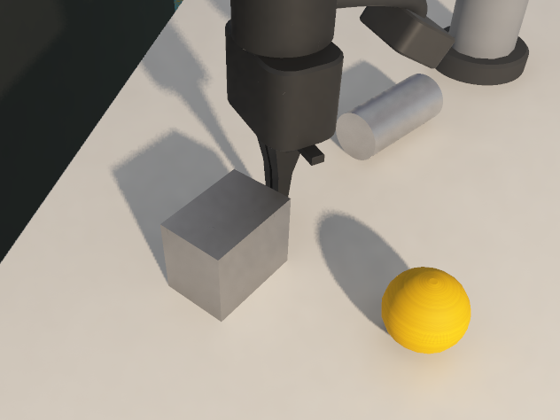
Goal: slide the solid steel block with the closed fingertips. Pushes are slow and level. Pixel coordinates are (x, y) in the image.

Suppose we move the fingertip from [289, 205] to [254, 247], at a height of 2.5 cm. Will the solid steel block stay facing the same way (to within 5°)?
No
